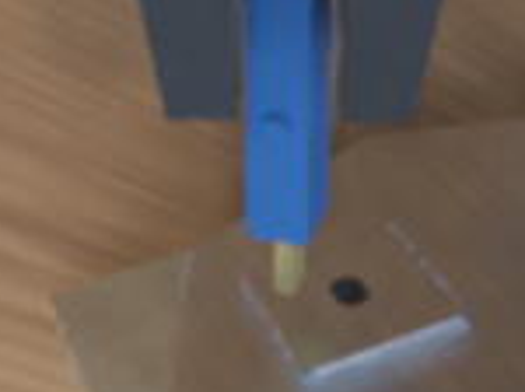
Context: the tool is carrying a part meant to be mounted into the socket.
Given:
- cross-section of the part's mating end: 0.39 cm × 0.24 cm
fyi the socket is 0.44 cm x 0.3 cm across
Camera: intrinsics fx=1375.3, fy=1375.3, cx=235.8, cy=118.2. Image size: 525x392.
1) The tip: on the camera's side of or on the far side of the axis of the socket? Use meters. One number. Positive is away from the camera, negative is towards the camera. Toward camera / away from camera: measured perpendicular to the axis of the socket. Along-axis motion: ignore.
-0.0016
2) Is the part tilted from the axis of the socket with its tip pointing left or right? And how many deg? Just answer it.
Left, 9°
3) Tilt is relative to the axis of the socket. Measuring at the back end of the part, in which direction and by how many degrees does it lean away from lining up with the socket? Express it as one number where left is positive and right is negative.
-9°
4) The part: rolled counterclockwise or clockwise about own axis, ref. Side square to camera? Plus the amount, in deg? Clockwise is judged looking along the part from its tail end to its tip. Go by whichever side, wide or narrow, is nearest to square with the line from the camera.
Can't tell exactly from this view: probably between 30° clockwise and 1° counterclockwise. I'd look again from closer, or from another side.
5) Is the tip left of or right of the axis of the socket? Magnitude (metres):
Left, 0.0054 m
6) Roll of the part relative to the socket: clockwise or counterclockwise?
Clockwise
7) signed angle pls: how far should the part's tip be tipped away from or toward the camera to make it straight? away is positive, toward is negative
+2°
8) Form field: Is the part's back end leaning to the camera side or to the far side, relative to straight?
The back end leans 2° to the far side.
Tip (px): (288, 284)
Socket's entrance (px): (349, 291)
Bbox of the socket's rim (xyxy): [330, 276, 369, 305]
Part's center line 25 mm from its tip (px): (289, 27)
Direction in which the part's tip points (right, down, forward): [0.01, 0.88, 0.47]
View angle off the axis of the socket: 52°
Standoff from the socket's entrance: 0.0030 m
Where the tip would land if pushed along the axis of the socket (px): (293, 311)
